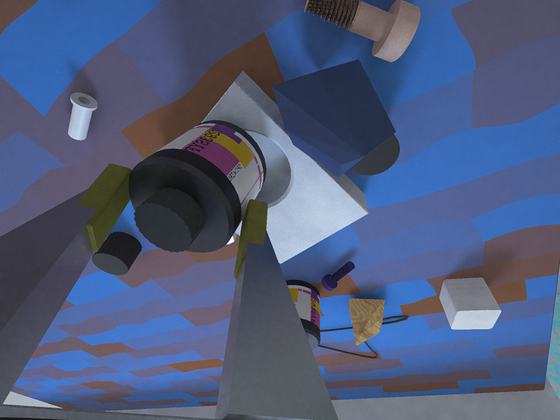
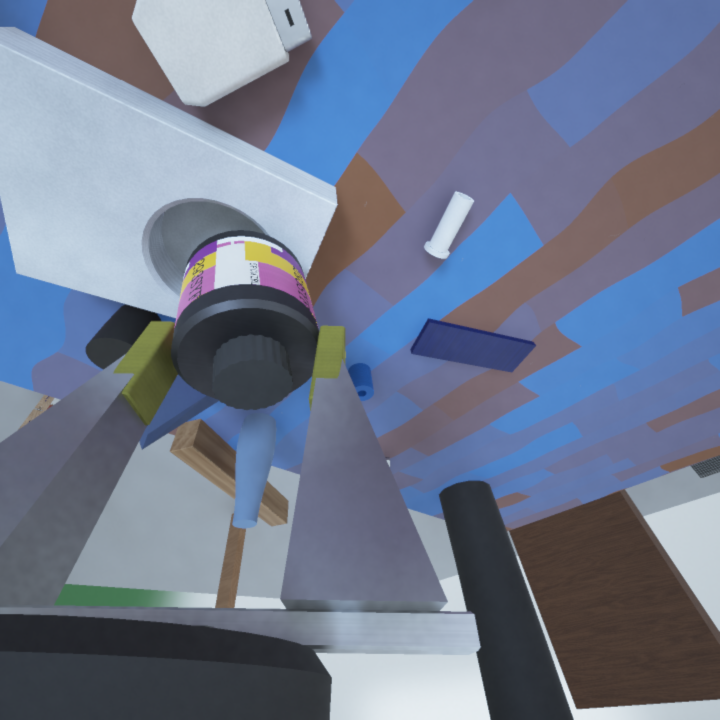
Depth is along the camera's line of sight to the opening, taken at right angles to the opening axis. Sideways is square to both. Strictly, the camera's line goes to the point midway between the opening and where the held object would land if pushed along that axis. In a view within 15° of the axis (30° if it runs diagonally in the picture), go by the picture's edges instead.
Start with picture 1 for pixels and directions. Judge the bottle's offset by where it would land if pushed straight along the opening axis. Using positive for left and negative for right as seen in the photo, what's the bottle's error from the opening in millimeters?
+14.4 mm

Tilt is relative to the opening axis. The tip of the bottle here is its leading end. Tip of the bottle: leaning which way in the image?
Right

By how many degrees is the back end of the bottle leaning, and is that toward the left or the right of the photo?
10°, toward the left.

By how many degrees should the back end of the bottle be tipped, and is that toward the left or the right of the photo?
10°, toward the right.

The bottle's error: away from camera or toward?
Toward the camera.
